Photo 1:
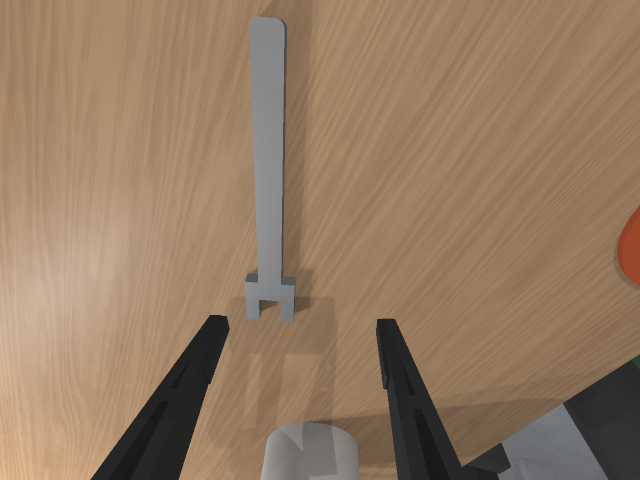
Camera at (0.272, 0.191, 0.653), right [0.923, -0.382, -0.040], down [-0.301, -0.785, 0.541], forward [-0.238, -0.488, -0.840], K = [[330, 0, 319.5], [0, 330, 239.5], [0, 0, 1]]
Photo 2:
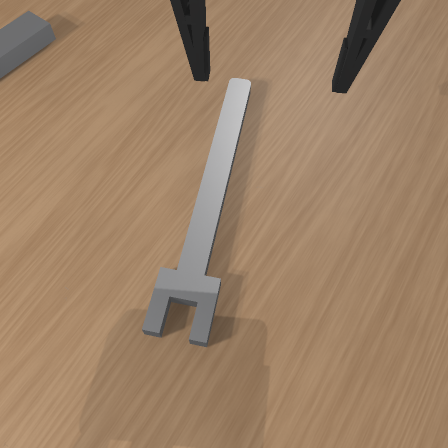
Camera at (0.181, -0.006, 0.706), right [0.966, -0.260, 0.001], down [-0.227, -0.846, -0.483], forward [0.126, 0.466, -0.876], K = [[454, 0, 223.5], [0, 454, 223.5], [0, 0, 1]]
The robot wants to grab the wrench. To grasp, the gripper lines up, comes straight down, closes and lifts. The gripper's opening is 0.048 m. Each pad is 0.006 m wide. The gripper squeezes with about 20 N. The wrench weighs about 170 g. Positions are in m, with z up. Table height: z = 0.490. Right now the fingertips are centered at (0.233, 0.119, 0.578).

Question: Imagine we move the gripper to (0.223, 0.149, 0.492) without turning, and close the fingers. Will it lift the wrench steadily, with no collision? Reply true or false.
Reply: true

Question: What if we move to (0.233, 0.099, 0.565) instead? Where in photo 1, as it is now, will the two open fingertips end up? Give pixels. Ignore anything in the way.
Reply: (264, 331) and (388, 334)

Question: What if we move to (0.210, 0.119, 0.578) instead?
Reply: (171, 338) and (310, 341)

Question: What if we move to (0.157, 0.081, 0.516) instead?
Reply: (179, 318) and (259, 319)

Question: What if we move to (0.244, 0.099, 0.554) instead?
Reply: (292, 304) and (411, 306)
